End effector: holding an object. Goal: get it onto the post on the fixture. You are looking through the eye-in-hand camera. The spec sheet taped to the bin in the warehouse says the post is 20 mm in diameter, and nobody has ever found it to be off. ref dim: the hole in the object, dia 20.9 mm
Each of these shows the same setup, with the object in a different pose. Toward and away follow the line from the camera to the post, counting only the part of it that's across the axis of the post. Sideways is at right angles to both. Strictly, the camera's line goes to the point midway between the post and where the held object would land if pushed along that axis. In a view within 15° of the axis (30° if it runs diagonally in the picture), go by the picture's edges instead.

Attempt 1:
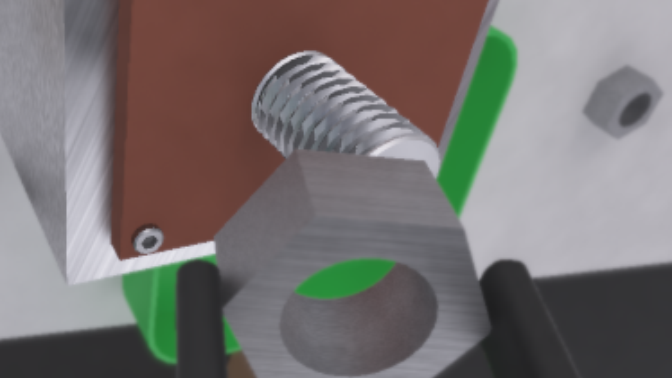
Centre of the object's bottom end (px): x=334, y=245
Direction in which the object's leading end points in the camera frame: [0.00, -0.56, 0.83]

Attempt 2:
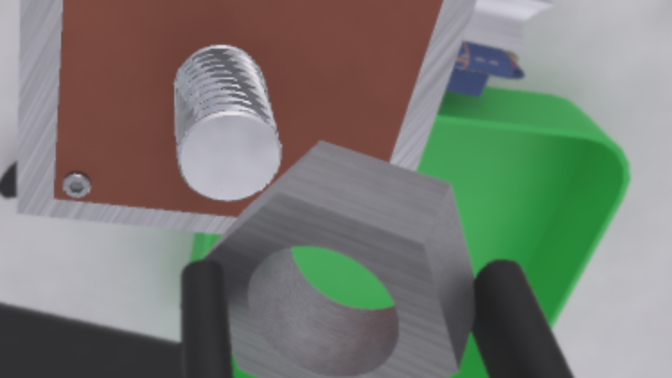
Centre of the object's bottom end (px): x=356, y=251
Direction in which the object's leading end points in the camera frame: [0.48, -0.46, 0.75]

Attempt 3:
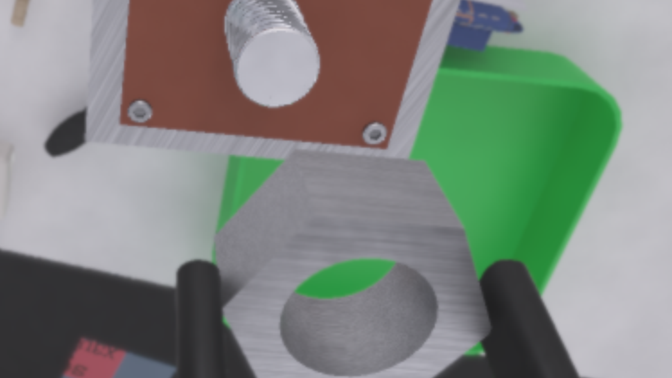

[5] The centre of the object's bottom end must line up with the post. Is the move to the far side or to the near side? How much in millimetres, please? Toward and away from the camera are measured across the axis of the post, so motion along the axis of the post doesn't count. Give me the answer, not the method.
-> 0.0 mm
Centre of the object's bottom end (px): x=334, y=245
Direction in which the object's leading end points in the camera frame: [0.00, -0.56, 0.83]

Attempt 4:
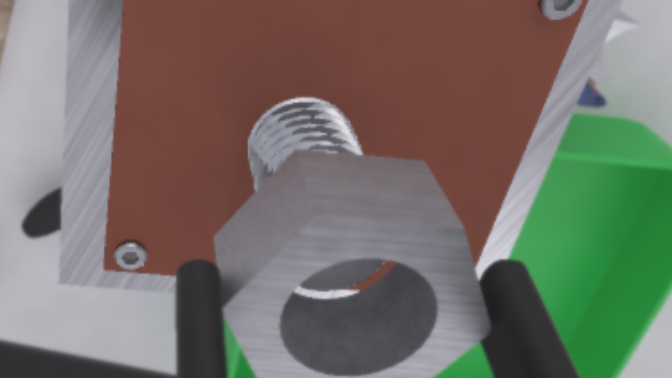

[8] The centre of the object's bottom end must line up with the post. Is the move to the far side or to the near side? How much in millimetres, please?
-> 0.1 mm to the near side
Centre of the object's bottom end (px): x=333, y=245
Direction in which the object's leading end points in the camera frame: [0.00, -0.56, 0.83]

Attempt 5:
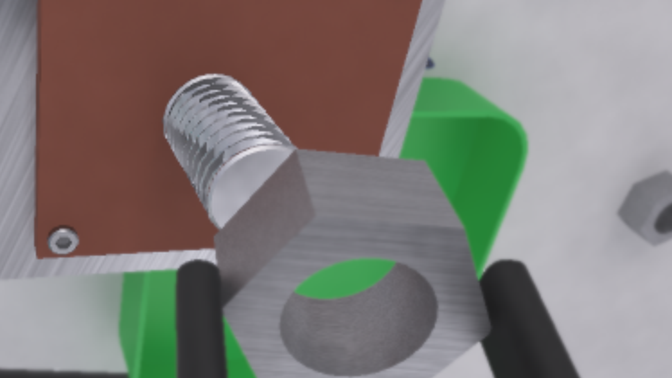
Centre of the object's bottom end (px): x=334, y=245
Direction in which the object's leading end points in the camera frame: [0.00, -0.56, 0.83]

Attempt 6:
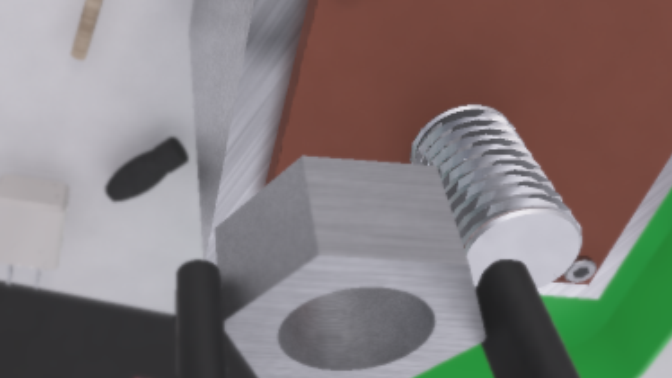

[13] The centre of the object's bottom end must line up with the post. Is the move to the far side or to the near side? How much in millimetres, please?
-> 24.0 mm to the far side
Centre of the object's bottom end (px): x=336, y=235
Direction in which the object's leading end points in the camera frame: [0.00, -0.76, 0.65]

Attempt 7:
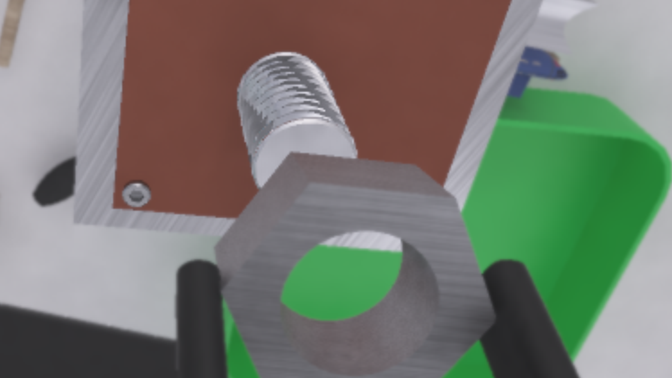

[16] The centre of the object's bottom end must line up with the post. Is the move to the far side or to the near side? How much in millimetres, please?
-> 0.1 mm to the near side
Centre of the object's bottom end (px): x=333, y=258
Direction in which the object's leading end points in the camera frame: [0.01, -0.31, 0.95]

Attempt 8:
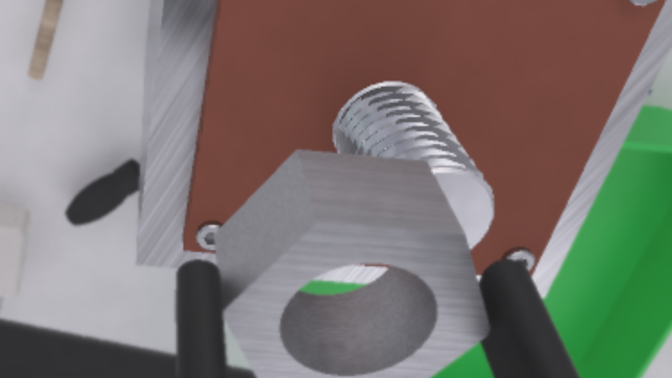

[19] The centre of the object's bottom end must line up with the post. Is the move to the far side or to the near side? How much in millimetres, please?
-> 7.7 mm to the far side
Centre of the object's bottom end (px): x=334, y=243
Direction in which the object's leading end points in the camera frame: [0.00, -0.60, 0.80]
